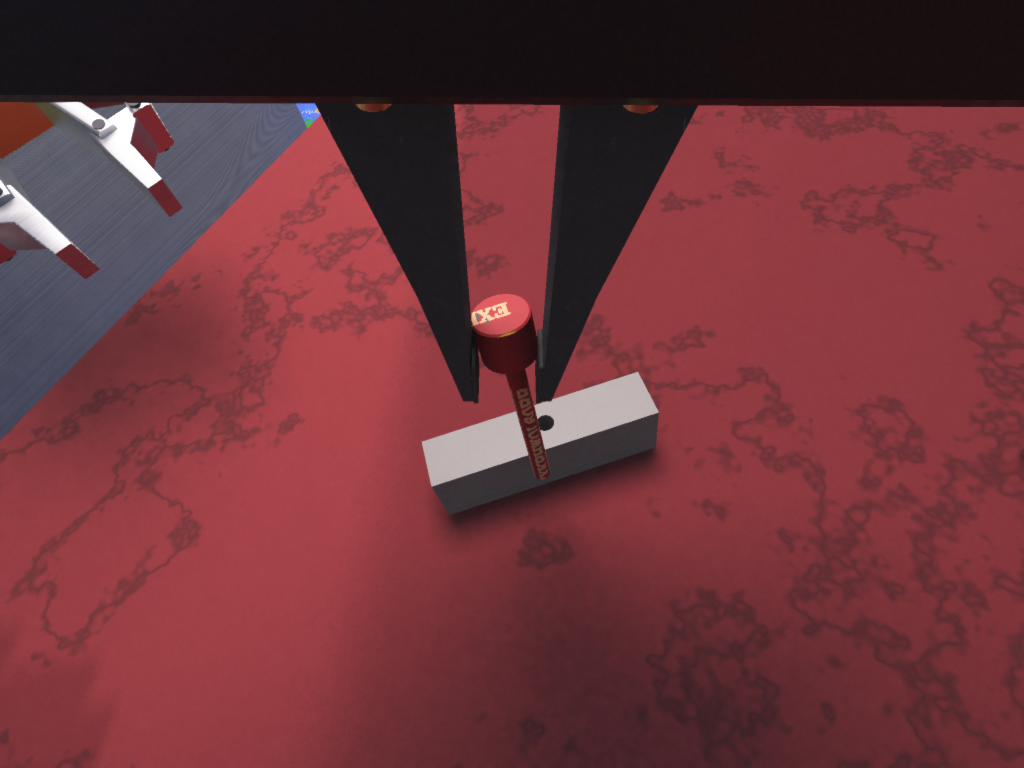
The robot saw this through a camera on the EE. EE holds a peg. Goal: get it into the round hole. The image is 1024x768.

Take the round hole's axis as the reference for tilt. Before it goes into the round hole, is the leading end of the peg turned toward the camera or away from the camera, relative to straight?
toward
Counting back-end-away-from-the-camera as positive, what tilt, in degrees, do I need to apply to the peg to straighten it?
-6 degrees
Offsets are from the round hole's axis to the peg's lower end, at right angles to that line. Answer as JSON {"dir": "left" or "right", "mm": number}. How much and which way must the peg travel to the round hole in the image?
{"dir": "right", "mm": 5.0}
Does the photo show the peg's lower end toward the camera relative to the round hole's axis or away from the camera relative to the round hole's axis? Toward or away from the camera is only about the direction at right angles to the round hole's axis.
toward
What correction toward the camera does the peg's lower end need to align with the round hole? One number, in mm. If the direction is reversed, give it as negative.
-19.5
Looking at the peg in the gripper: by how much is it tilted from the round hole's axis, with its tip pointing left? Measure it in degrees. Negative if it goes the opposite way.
-1
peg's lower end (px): [542, 472]
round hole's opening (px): [545, 422]
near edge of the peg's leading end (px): [543, 479]
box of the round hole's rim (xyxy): [536, 415, 554, 430]
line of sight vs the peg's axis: 33°
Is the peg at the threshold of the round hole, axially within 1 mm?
yes
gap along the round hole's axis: 0.4 mm
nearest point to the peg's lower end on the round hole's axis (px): [545, 422]
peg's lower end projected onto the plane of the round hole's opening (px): [542, 473]
